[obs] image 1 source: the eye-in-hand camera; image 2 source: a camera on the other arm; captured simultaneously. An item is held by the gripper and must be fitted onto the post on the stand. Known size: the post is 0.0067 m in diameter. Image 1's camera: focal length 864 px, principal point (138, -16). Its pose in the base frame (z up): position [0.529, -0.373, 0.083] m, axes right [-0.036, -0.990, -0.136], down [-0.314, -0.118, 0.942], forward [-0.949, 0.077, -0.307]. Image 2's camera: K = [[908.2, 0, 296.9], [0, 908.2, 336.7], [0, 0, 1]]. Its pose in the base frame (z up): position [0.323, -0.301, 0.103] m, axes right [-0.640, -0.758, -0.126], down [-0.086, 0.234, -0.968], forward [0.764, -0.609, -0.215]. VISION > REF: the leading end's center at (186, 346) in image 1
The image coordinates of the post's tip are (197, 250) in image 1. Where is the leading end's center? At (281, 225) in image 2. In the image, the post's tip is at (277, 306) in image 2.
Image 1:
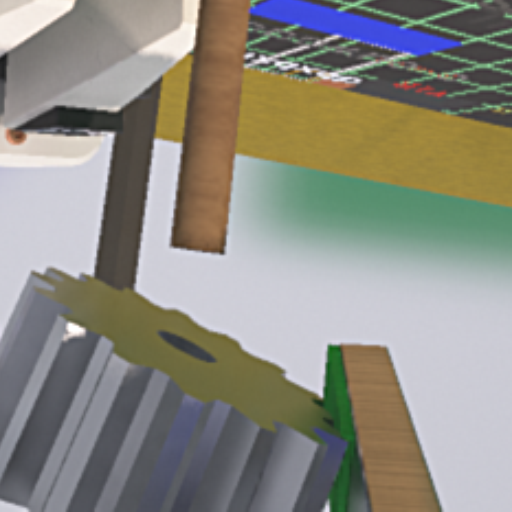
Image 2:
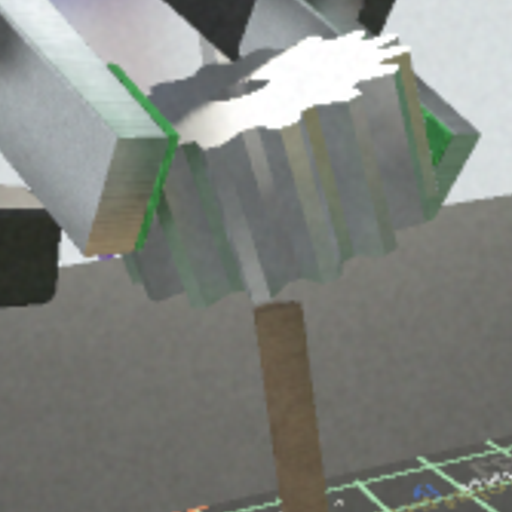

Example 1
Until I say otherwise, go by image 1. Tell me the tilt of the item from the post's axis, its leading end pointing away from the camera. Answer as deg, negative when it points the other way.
-7

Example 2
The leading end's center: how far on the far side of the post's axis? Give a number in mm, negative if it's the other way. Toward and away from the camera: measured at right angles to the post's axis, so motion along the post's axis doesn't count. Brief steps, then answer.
Image 1: leading end at (186, 346), post at (197, 250)
Image 2: leading end at (281, 225), post at (277, 306)
Let g be the gap along the axis, d the offset away from image 1's camera, and s the offset to the right in image 1
s ≈ 0.0 mm
In image 1 it looks 11.1 mm out along the axis: 1.0 g + 0.02 d = 11.1
In image 2 it looks 1.9 mm across the axis (right is positive): 0.63 d + 0.78 s = 1.9
Solving: g = 11.0 mm, d = 3.0 mm
=> +3.0

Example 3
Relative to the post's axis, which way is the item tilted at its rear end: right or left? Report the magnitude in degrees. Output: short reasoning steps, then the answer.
Leading end at (186, 346)
10 mm back along its center line: (152, 427)
If it were straight, that would be at (176, 438)
The difference has a component of 25.3 px left
At about 8.56 px/mm, that's 25.3 / 8.56 = 3.0 mm
Its rear end leans asin(3.0 / 10) = 17° that way, so its leading end points right
=> Left, 17°
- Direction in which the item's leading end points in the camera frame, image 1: [0.41, -0.90, 0.15]
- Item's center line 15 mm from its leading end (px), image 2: (248, 116)
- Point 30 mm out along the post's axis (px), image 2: (247, 79)
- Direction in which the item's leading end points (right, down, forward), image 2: [0.26, 0.84, 0.48]
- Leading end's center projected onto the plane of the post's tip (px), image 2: (292, 307)
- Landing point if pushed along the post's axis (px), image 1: (197, 251)

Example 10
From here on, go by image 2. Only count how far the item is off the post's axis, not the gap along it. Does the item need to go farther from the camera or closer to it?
Farther from the camera, by 2.3 mm.

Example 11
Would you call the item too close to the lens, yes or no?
Yes
